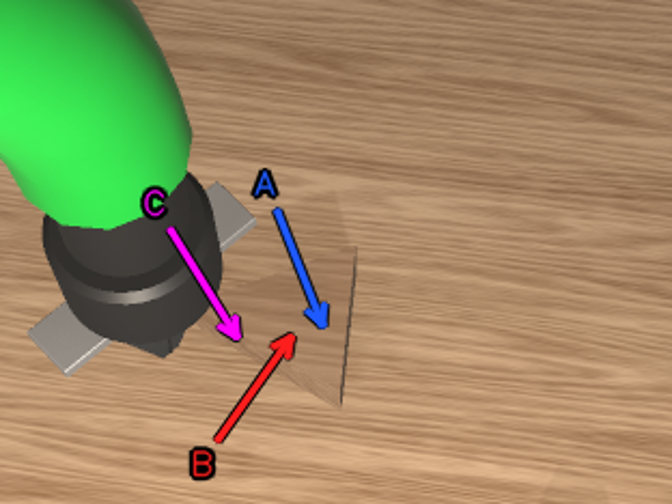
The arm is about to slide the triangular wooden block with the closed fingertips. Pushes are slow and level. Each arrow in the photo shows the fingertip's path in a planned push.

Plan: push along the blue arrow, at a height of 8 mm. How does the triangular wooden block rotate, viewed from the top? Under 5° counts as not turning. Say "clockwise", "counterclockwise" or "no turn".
clockwise
